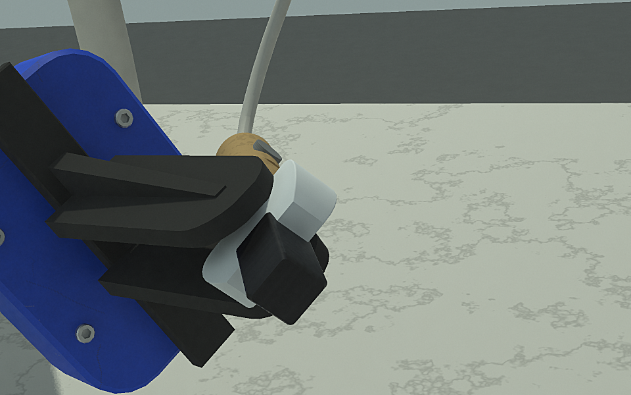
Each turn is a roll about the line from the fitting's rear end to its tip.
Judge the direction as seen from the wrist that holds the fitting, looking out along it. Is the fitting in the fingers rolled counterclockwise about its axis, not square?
No
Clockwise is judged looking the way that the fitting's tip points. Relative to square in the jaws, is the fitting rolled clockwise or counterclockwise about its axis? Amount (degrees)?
Clockwise, 17°
